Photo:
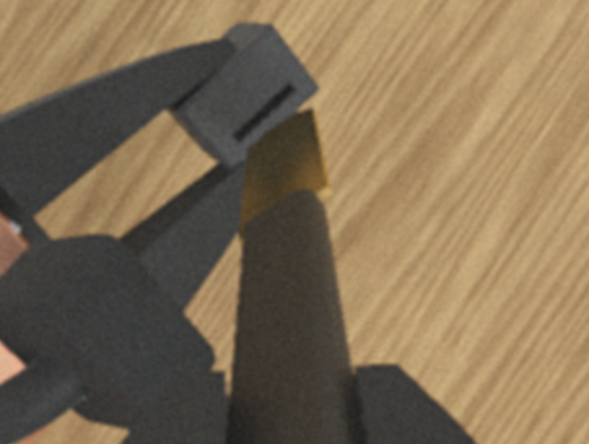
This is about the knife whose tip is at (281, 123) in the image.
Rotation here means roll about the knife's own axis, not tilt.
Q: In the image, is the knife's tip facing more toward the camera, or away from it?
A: Away
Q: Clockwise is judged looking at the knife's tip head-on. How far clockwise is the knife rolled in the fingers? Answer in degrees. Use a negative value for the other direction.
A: 31.2
